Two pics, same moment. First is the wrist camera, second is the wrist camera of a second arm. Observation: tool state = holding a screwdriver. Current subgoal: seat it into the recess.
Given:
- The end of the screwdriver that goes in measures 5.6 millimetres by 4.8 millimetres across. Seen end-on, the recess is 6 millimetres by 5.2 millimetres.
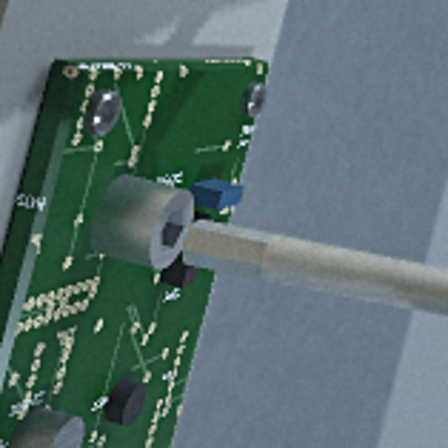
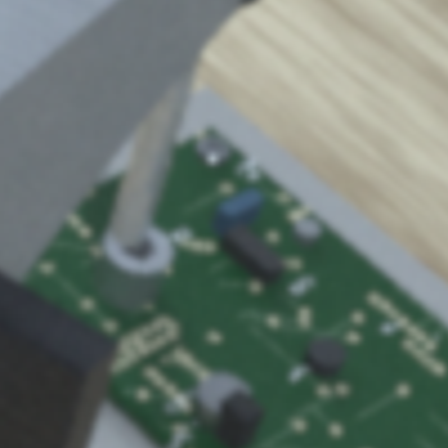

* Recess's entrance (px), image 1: (172, 229)
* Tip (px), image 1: (189, 240)
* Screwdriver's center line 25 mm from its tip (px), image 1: (391, 281)
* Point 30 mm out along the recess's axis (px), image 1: (403, 290)
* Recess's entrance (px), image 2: (138, 247)
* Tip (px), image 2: (126, 236)
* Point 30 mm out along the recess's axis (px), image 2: (190, 86)
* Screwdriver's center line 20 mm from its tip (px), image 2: (160, 124)
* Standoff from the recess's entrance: 3.9 mm
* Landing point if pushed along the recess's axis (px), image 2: (120, 256)
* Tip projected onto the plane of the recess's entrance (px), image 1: (159, 232)

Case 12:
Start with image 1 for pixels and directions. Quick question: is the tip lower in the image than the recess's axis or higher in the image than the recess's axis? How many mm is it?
Lower, 0.8 mm

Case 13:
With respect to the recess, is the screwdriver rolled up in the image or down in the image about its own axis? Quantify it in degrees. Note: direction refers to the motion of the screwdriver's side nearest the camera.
Hard to tell from this view: probably between 9° up and 19° down. A closer look or another angle would help.

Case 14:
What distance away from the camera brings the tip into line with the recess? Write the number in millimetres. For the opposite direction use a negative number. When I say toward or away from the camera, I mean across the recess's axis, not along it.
+3.4

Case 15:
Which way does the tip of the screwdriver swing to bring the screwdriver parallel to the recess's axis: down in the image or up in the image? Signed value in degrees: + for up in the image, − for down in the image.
+3
